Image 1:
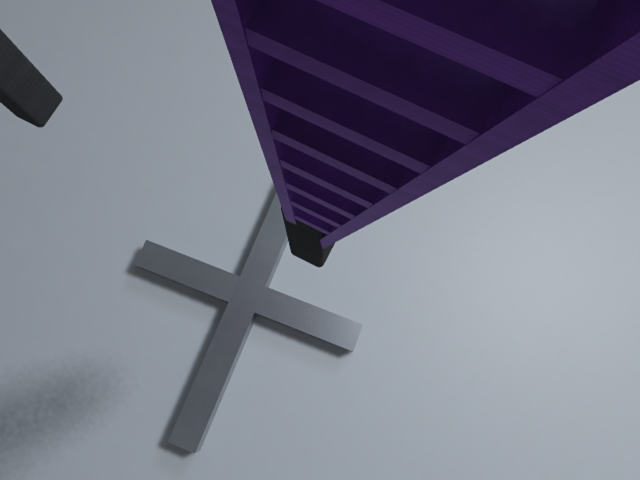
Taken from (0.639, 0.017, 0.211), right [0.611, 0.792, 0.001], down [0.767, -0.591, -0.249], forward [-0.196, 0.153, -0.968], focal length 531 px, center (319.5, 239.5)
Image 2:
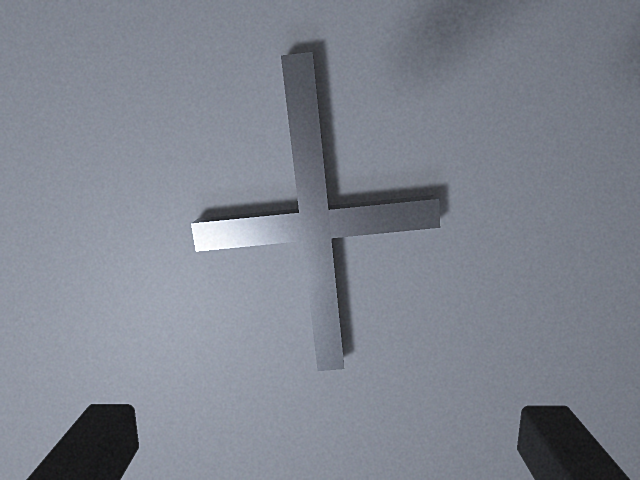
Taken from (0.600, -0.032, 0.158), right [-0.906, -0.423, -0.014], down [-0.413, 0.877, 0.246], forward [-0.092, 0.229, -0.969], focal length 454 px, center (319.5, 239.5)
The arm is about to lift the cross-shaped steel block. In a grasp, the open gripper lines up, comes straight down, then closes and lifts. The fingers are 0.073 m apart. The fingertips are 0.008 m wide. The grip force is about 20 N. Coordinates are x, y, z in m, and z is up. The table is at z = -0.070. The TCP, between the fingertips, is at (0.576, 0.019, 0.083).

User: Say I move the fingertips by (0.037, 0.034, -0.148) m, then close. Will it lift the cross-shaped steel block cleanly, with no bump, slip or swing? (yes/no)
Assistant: no
